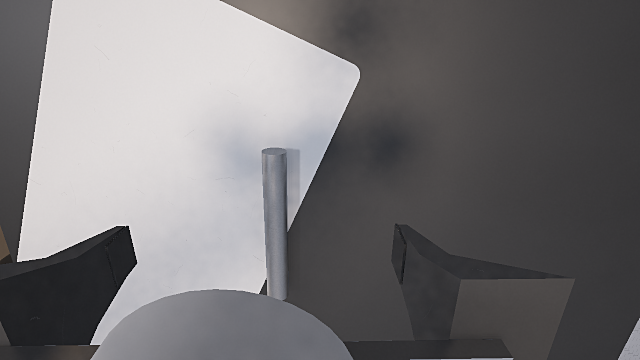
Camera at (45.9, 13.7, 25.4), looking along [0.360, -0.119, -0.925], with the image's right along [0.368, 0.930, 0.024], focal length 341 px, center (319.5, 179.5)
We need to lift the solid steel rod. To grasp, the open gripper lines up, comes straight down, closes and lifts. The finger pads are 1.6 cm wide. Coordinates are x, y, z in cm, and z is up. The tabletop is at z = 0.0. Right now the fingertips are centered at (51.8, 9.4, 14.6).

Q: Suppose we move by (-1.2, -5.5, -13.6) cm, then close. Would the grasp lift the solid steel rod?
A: No.
